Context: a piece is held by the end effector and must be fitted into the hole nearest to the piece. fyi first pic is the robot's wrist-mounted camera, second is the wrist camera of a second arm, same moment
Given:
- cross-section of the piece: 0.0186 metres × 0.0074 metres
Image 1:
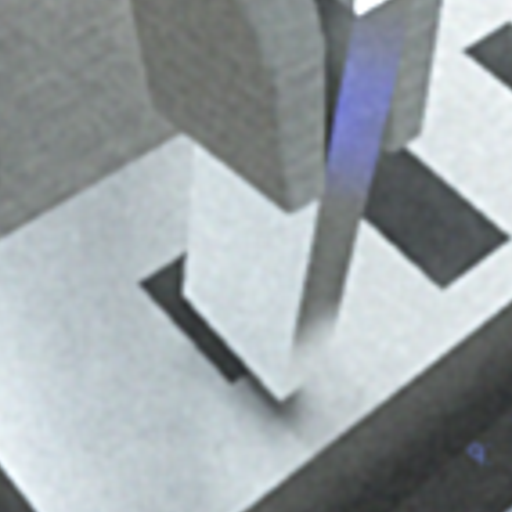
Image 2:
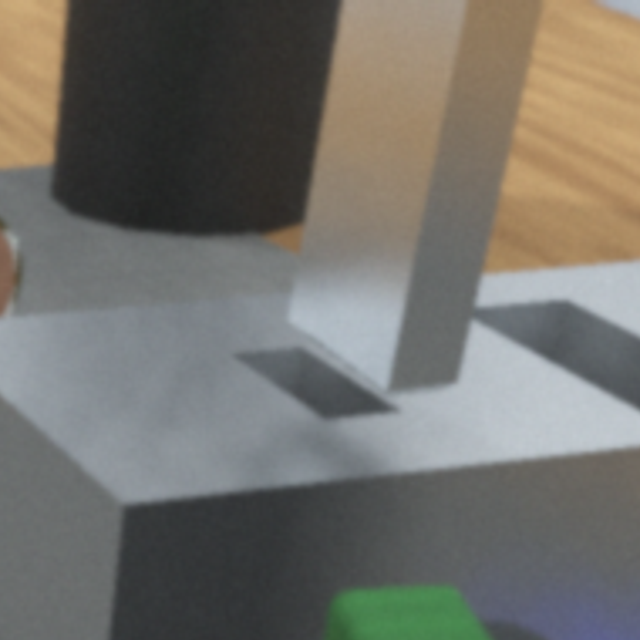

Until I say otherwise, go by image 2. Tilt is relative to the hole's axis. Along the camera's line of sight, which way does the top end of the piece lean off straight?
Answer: Toward the camera
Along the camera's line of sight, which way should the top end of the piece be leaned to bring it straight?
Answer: Away from the camera
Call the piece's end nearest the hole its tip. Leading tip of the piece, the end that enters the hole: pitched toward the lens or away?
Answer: Away
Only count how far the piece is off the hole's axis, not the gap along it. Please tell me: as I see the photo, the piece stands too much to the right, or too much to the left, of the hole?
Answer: Too much to the right
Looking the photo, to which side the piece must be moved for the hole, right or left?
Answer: Left
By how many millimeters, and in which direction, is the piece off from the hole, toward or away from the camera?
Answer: 7 mm toward the camera
